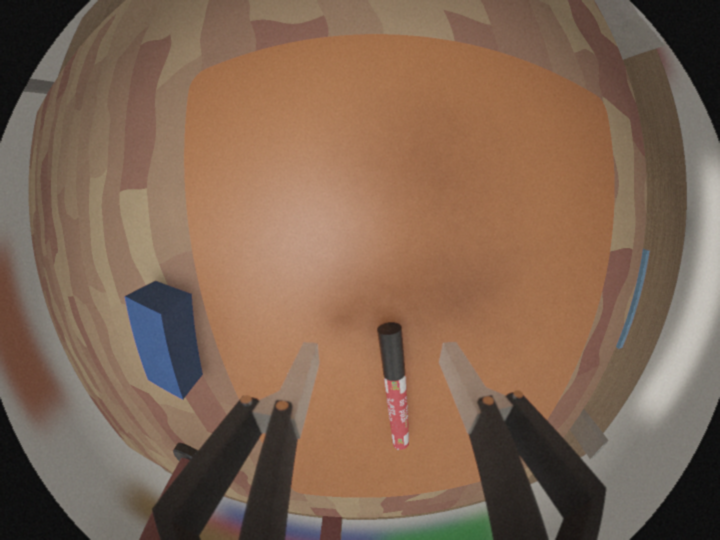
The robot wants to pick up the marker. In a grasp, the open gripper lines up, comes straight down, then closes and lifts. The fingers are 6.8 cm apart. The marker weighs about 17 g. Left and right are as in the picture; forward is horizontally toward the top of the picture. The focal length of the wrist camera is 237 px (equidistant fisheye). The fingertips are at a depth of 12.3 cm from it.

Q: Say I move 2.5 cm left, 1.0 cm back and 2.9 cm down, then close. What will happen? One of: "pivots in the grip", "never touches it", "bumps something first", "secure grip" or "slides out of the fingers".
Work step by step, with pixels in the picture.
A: Open fingertips: [291, 338] and [391, 341]
Their height above the table: 0.6 cm
Way in: a finger hits the marker at [393, 359].
Answer: bumps something first
